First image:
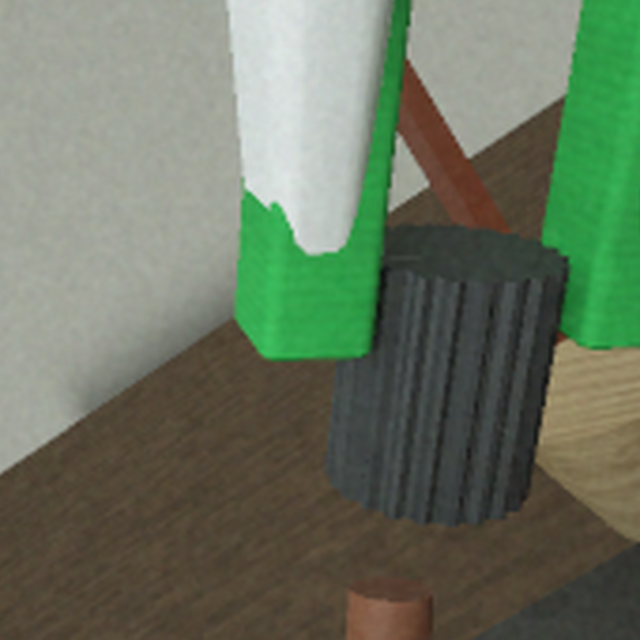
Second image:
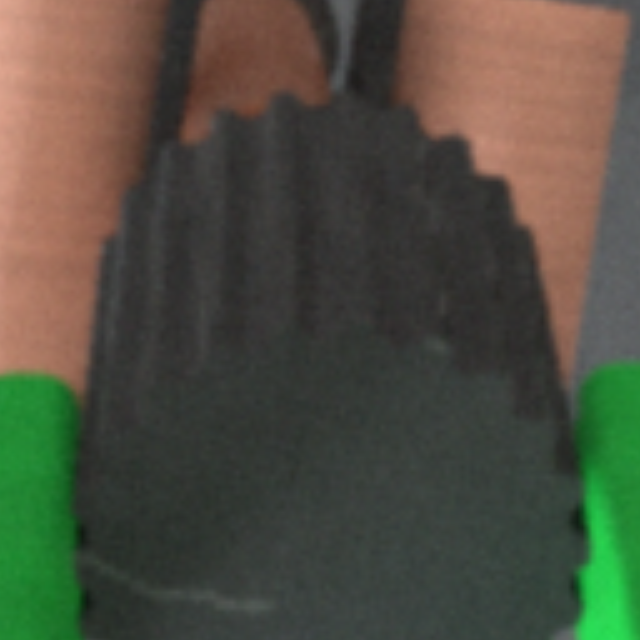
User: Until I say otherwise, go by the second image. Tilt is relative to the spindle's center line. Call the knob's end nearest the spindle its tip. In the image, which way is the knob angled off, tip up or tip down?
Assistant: Tip up
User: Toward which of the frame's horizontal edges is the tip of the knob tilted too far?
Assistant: Toward the top edge
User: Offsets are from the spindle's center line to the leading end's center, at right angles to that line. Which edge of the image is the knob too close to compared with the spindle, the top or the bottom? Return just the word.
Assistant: bottom
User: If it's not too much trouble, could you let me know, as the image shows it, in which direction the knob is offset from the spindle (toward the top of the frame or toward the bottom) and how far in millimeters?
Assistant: Toward the bottom of the frame, 2.7 mm
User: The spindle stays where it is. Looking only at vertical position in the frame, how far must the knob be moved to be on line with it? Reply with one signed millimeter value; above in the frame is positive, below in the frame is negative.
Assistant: +2.7 mm
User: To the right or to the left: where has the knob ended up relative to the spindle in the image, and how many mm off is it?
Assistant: To the right, 2.0 mm
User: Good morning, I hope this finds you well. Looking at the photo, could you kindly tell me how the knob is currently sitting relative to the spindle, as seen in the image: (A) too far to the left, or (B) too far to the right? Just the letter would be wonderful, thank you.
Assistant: B
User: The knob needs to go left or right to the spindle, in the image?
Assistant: Left
